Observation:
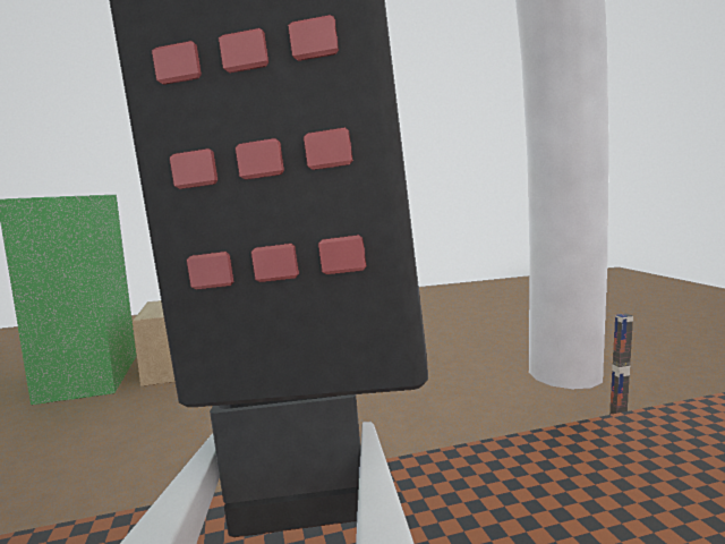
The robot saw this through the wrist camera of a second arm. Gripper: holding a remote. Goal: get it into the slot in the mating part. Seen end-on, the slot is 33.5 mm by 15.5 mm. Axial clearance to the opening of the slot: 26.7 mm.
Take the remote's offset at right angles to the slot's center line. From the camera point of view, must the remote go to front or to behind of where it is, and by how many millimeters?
To behind, 59 mm
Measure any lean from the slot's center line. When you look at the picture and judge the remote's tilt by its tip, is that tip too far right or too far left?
The tip is too far right.
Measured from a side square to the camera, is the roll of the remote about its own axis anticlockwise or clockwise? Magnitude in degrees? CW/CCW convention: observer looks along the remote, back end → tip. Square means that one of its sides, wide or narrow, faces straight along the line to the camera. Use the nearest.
15.9° clockwise
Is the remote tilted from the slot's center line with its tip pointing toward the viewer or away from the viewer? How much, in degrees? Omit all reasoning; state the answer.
4.5° toward
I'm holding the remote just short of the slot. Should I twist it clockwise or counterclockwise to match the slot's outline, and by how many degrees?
Counterclockwise, 10.8 degrees.
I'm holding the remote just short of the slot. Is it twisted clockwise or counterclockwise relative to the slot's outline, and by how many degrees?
Clockwise, 10.8 degrees.
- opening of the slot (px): x=286, y=389
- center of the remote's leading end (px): x=309, y=380
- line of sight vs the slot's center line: 66.2°
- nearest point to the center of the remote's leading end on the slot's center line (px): x=274, y=292
